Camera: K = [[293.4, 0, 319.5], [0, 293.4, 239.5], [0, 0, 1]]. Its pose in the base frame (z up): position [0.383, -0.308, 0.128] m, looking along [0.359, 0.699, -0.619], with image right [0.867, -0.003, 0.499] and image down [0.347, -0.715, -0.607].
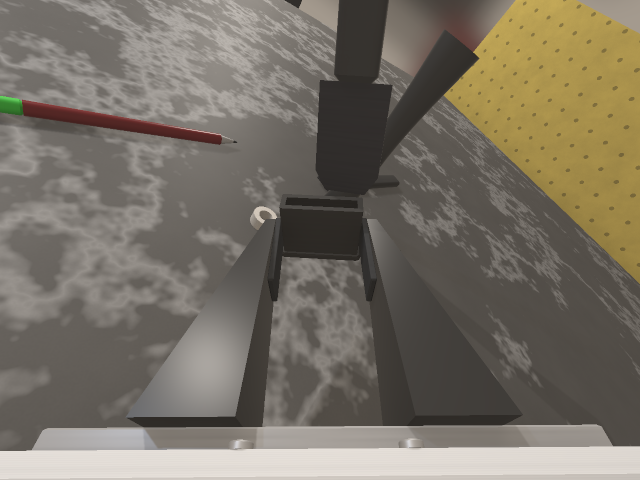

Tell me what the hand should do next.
Swing the held putty knife's rear end 16.6 deg toward the viewer, pivoting on its leading end. Turn it 12.5 deg anticlockwise, as seen from its rear end. Shift the held putty knife 9.3 mm to the left and 7.3 mm toward the viewer. Then push it straight in.
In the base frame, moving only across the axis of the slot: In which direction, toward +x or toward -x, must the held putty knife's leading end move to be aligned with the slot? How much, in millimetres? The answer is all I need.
8.5 mm -x
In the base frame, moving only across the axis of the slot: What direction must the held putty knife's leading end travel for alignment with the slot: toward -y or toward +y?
-y
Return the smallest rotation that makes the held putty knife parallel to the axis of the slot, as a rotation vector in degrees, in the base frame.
[14, -3, 8]
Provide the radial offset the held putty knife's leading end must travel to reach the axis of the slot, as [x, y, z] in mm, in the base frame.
[-8.5, -6.7, -4.8]
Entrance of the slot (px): (321, 202)
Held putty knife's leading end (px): (344, 191)
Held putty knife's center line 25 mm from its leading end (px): (350, 130)
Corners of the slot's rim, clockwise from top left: (286, 197), (357, 200), (357, 208), (285, 204)
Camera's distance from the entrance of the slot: 12.2 cm
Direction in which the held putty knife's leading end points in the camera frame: [-0.06, 0.87, 0.49]
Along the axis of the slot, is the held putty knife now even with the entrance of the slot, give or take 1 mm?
Yes
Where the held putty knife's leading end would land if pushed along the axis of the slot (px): (344, 193)
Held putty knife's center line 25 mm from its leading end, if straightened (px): (349, 136)
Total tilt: 16.7 deg
